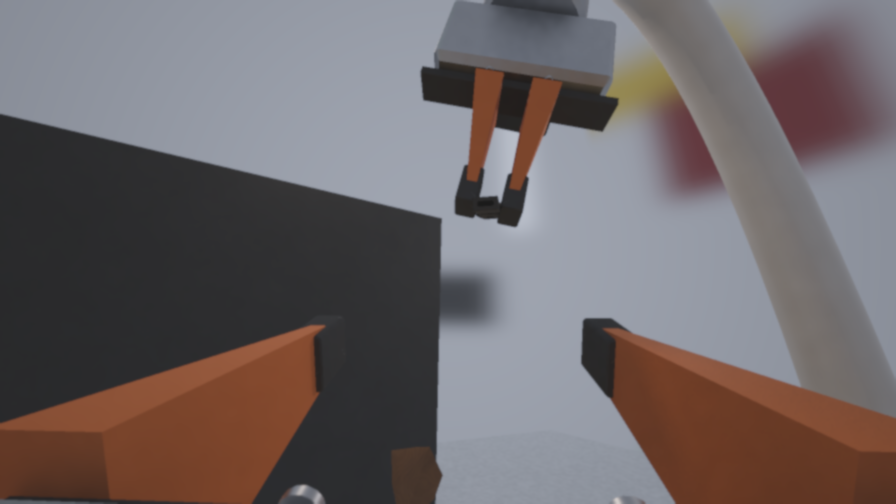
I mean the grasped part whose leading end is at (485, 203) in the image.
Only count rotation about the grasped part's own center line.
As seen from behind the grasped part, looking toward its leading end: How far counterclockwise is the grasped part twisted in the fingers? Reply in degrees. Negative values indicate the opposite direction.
-15
